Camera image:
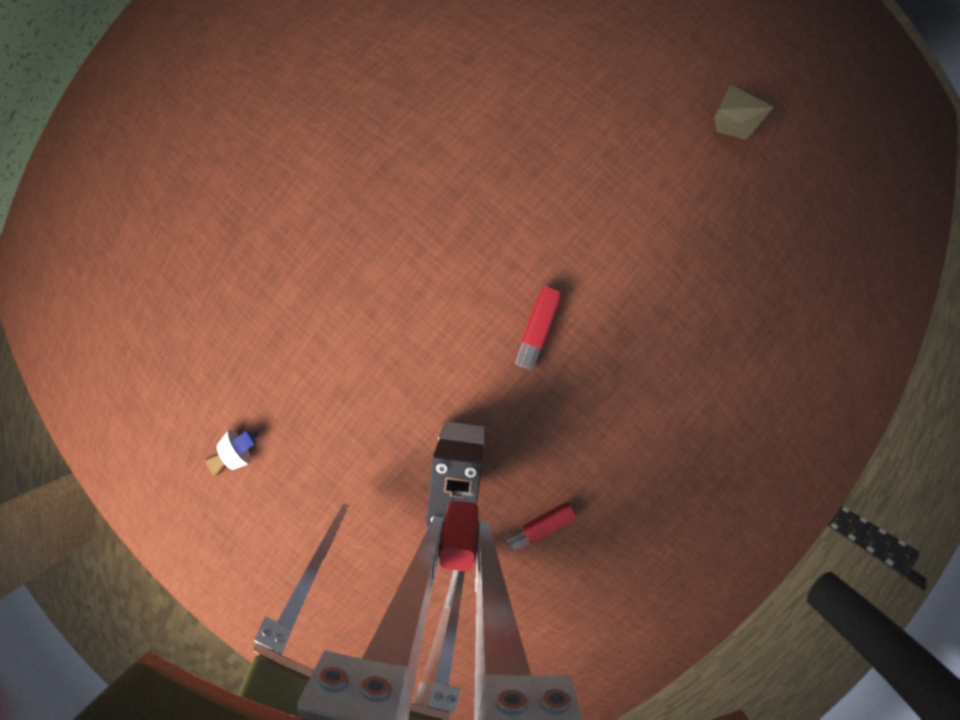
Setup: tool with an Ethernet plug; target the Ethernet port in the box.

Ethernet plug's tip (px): (464, 497)
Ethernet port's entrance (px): (457, 486)
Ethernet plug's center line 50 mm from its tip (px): (457, 554)
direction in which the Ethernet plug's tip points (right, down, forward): [0.02, -0.10, 0.99]
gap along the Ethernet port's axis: 0.0116 m
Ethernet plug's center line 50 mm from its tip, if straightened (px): (458, 554)
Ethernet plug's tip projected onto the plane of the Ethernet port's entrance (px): (465, 487)
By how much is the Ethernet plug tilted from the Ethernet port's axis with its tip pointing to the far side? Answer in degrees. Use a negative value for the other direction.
0
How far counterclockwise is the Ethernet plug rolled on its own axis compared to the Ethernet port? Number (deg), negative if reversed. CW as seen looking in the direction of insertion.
+2
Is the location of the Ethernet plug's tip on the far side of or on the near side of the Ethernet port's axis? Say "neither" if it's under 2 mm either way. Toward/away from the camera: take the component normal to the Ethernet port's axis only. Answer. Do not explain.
neither
